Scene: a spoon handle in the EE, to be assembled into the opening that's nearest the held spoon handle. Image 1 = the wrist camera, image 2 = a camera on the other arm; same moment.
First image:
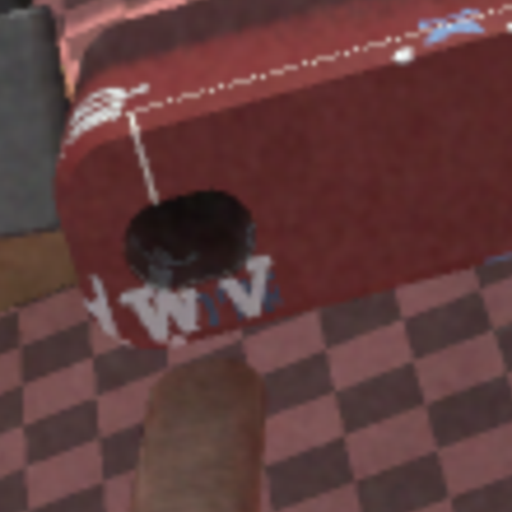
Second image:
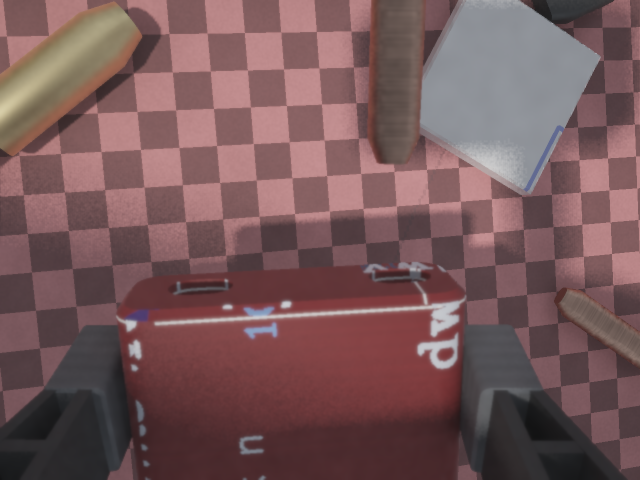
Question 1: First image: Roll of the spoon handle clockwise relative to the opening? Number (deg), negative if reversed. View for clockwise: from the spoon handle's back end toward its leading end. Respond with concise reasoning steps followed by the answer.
Across its leading end, its midline runs from (175, 388) to (244, 374)
Matched to the opening, that would run from (175, 390) to (244, 372)
So it's rolled about 3° clockwise
Answer: +3

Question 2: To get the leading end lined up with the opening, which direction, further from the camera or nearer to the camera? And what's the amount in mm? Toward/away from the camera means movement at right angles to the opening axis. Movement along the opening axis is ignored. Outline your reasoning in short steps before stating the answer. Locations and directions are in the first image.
The first image: leading end at (209, 381), opening at (189, 241)
The second image: leading end at (392, 163), opening at (399, 275)
Let g be the gap along the axis, d the offset away from the first image's camera, and s the offset to the right in the first image
s ≈ 1.9 mm
In the first image it looks 9.4 mm out along the axis: 0.28 g + 0.96 d - 0.02 s = 9.4
In the second image it looks 18.0 mm out along the axis: 0.95 g + 0.32 d + 0.03 s = 18.0
Solving: g = 17.3 mm, d = 4.8 mm
Answer: 4.8 mm nearer

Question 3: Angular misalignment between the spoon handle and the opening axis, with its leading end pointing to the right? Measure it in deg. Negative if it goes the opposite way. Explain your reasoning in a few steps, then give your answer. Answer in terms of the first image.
Leading end at (209, 381)
10 mm back along its center line: (203, 431)
If it were straight, that would be at (208, 430)
The difference has a component of 4.6 px to the left
At about 15.11 px/mm, that's 4.6 / 15.11 = 0.3 mm
Its back end leans asin(0.3 / 10) = 2° that way, so its leading end points to the right
Answer: +2

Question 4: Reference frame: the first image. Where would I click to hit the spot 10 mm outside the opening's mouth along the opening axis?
(187, 281)

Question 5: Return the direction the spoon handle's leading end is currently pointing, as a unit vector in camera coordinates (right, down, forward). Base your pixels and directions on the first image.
[0.03, -0.45, 0.89]

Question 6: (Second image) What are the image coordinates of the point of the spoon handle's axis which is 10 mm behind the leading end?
(394, 98)

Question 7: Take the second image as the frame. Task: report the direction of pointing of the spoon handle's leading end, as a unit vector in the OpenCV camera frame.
[-0.01, 0.96, 0.27]

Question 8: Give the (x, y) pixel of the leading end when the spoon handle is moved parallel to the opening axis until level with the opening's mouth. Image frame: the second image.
(391, 265)

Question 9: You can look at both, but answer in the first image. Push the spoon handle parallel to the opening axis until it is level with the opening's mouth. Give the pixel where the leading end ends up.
(212, 306)
